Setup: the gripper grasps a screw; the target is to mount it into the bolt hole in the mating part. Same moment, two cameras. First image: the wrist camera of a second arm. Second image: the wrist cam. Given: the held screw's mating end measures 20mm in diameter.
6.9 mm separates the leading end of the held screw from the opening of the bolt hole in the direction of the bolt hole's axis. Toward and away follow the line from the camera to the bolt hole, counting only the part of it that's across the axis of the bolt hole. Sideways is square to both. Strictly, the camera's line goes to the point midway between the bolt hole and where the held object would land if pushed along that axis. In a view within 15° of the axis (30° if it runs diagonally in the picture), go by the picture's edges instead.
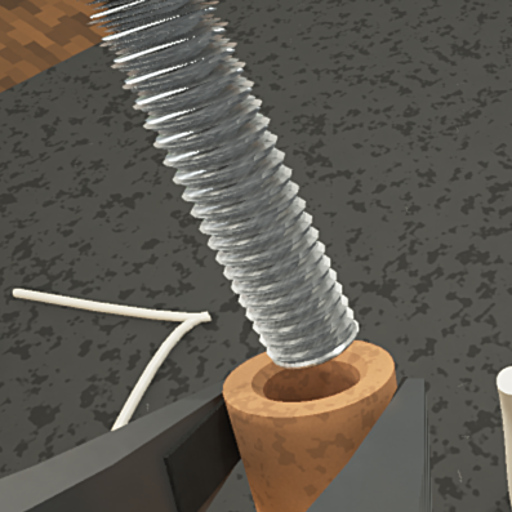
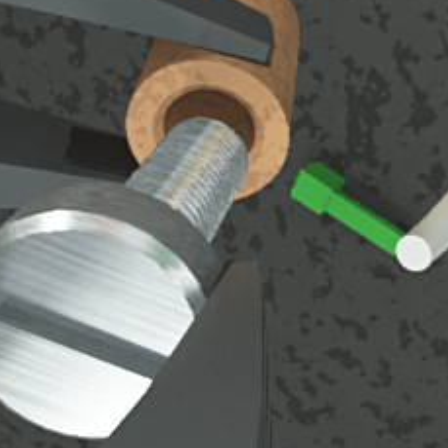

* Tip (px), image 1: [316, 344]
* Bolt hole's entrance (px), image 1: [310, 373]
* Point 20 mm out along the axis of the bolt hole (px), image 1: [293, 289]
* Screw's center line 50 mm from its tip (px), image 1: [203, 112]
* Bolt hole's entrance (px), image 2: [208, 134]
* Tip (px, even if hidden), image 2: [205, 158]
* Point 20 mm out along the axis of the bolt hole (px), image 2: [197, 178]
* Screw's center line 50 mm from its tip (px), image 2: [149, 239]
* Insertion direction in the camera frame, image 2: [-0.08, -0.59, 0.80]
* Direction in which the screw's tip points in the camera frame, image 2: [-0.02, -0.40, 0.92]
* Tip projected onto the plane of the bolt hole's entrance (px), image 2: [209, 143]
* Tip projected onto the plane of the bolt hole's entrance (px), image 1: [322, 372]
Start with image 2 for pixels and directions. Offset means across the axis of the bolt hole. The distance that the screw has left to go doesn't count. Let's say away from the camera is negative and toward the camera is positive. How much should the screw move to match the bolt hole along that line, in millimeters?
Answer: +2 mm
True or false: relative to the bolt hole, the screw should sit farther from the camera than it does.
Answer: False
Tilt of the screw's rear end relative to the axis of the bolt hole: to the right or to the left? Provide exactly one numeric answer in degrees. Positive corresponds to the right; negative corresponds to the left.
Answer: -7
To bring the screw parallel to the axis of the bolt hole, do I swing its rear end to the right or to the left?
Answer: Right
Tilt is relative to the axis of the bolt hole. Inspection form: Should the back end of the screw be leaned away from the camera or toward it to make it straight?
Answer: The back end should be leaned 11° away from the camera.
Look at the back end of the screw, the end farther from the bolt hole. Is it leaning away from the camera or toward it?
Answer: Toward it
